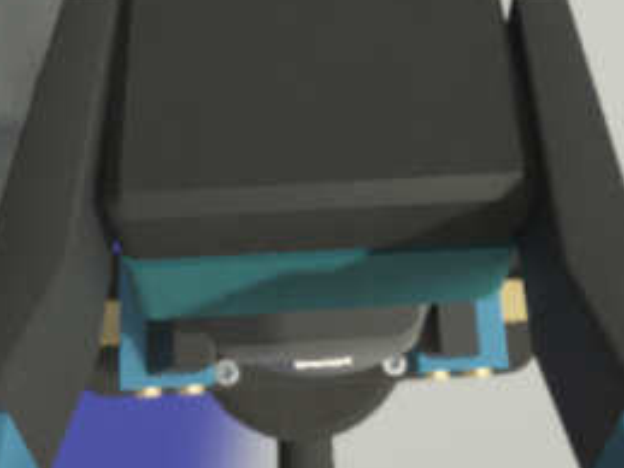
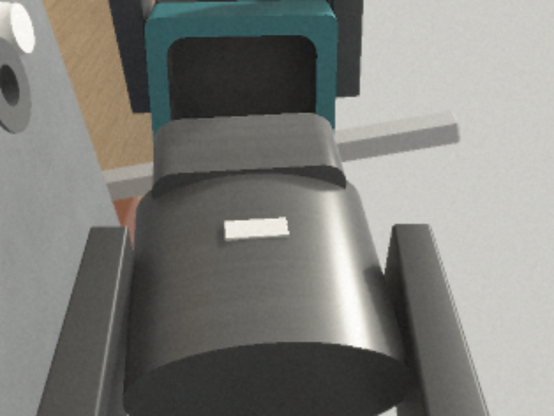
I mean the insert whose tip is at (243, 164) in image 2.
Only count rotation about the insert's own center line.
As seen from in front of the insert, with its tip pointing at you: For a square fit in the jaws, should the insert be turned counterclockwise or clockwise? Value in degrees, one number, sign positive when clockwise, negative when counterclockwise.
0
